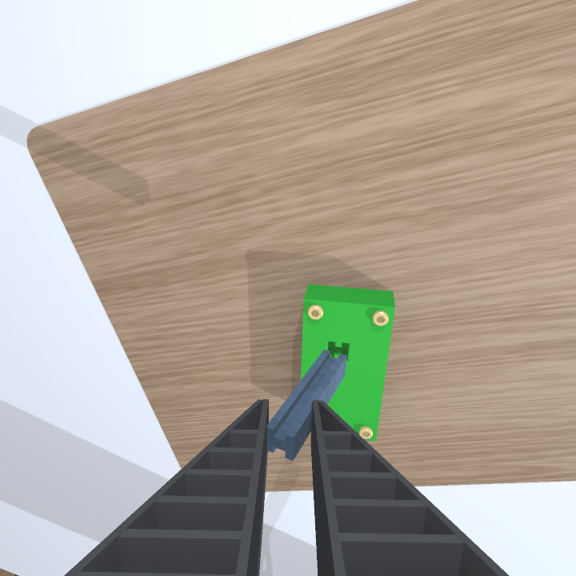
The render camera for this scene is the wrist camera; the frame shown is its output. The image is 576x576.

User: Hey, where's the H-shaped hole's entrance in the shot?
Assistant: x=337, y=351

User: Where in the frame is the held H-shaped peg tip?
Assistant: x=334, y=362

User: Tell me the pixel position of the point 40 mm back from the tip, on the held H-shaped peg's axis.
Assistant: x=284, y=435

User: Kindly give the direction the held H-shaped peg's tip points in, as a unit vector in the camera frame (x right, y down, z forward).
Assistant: [0.45, -0.38, 0.81]

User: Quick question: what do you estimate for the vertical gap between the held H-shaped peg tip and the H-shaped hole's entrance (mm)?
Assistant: 32.2 mm

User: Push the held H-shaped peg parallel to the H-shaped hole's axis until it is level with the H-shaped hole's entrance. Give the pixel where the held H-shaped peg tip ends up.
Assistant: x=339, y=319

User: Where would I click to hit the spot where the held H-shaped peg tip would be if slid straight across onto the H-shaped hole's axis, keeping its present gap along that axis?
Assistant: x=332, y=398

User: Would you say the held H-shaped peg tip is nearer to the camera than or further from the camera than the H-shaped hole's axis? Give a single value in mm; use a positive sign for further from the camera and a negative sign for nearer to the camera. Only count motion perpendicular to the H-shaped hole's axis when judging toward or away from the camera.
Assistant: -16.8

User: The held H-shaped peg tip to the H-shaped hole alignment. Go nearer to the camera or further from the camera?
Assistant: further

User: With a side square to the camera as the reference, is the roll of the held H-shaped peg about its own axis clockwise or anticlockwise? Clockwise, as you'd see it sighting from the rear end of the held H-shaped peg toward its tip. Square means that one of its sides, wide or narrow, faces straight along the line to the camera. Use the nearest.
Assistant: anticlockwise

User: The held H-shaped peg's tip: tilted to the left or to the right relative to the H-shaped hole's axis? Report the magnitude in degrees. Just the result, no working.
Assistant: right, 17°

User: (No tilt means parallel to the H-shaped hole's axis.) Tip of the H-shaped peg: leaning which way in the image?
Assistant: Right
